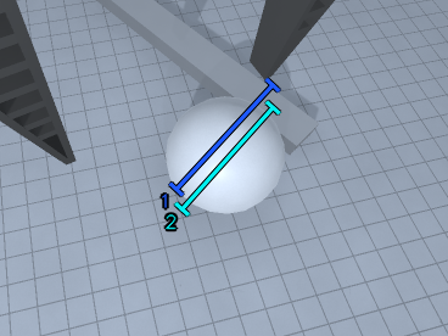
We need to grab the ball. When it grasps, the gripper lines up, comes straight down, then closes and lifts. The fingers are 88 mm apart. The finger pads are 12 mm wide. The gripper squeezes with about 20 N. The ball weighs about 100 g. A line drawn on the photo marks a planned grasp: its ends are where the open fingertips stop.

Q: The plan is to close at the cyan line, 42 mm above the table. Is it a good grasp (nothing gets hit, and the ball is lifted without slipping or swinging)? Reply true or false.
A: true
